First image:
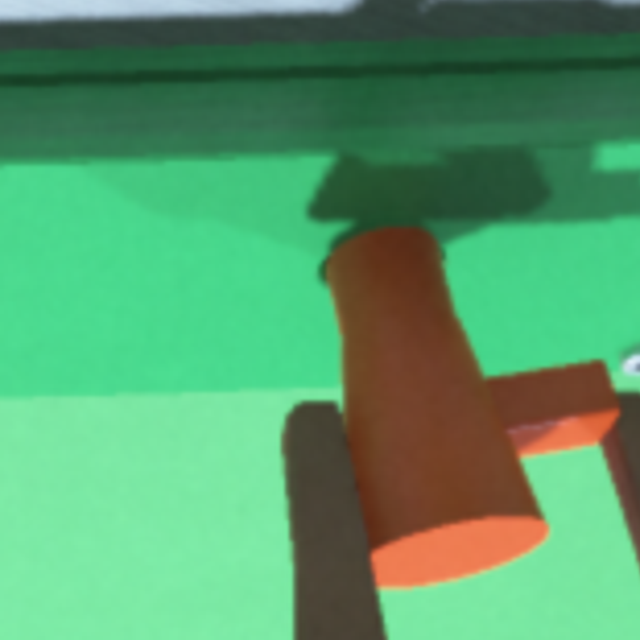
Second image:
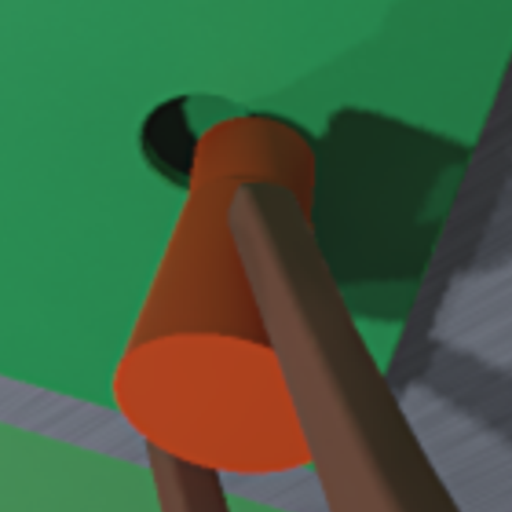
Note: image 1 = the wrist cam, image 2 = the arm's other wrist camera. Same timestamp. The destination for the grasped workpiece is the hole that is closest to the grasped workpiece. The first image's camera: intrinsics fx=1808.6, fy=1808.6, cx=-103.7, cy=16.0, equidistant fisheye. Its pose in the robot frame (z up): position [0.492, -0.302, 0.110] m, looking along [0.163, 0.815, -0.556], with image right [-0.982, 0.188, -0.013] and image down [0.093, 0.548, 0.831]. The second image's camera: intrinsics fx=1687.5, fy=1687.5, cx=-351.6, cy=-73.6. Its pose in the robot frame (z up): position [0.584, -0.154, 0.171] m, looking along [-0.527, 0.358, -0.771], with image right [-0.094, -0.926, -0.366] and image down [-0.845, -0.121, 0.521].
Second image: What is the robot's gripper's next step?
Swing the grasped workpiece's rear end 6° toward the camera, pivoting on its leading end. Shift the grasped workpiece 4.4 mm left and 0.6 mm away from the camera. Then guide it straight in.
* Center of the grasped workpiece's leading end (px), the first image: (381, 253)
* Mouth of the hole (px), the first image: (382, 267)
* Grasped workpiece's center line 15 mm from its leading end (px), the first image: (416, 404)
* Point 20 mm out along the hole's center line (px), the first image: (406, 469)
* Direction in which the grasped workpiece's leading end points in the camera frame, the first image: [-0.08, -0.81, 0.58]
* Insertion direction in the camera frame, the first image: [0.01, -0.83, 0.56]
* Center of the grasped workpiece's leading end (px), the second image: (255, 156)
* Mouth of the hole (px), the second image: (206, 147)
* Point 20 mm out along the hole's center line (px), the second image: (180, 291)
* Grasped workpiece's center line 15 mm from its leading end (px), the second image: (239, 276)
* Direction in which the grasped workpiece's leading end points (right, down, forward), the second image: [0.35, -0.60, 0.72]
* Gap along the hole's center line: 0.7 mm
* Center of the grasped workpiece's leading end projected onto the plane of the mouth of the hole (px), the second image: (255, 151)
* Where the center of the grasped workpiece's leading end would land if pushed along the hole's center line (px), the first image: (380, 247)
